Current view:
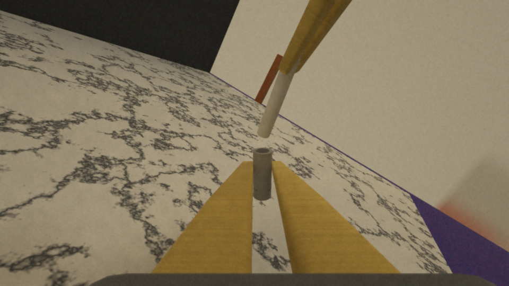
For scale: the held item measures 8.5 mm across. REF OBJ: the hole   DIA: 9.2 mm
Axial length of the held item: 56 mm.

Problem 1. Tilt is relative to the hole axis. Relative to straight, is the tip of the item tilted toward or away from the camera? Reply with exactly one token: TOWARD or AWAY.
AWAY

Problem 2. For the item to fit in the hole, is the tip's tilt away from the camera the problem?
Yes

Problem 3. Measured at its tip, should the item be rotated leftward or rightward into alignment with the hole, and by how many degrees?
Rightward, 18°

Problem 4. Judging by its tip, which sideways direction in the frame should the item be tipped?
Right
